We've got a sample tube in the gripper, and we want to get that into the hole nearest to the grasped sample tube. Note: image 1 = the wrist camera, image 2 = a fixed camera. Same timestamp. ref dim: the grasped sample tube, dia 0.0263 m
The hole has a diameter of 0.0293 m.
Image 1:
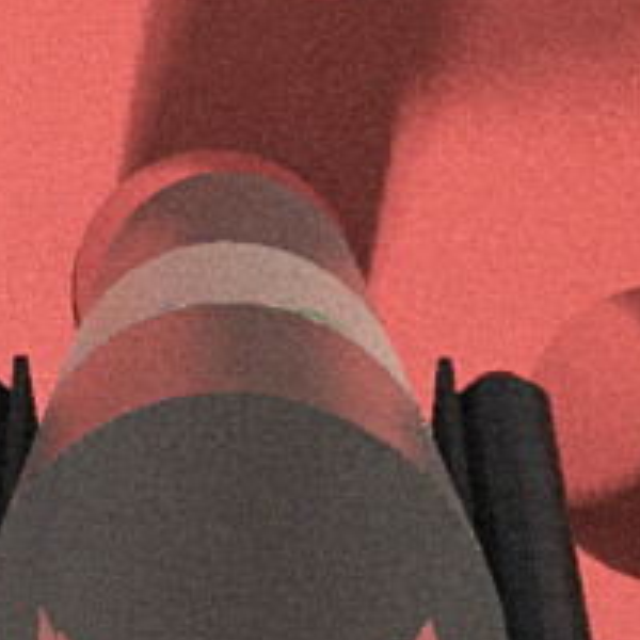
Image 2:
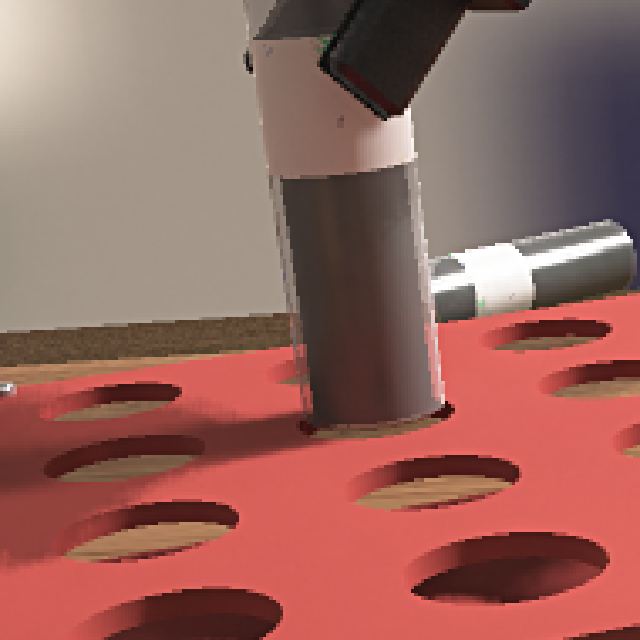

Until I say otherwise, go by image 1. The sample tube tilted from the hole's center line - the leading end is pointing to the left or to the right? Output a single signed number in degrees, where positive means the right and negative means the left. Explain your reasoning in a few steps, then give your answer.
Leading end at [229, 300]
50 mm back along its center line: [232, 433]
If it were straight, that would be at [230, 437]
The difference has a component of 1.7 px to the right
At about 13.86 px/mm, that's 1.7 / 13.86 = 0.1 mm
Its back end leans asin(0.1 / 50) = 0° that way
=> 0
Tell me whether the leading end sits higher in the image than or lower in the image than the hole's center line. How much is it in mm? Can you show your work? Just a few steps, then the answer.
Leading end at [229, 300], hole at [215, 295]
Gap along the axis ≈ 0.2 mm
Pushed straight in, it lands at [229, 300]
Its miss has a component of 4.4 px toward the bottom of the picture
Scale that way ≈ 9.97 px/mm
Offset = 4.4 / 9.97 = 0.4 mm
=> Lower, 0.4 mm
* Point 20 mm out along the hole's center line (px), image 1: [214, 339]
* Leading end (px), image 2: [375, 414]
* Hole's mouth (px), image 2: [376, 417]
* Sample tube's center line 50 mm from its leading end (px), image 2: [338, 142]
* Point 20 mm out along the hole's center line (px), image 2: [363, 311]
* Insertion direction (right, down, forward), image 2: [0.09, 0.94, 0.34]
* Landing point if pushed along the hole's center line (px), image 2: [375, 415]
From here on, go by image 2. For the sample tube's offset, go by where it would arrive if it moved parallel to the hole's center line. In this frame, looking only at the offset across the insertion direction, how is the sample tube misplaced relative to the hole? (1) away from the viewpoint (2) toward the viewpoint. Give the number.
1
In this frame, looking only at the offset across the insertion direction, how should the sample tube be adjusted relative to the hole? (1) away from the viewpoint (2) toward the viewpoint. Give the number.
2
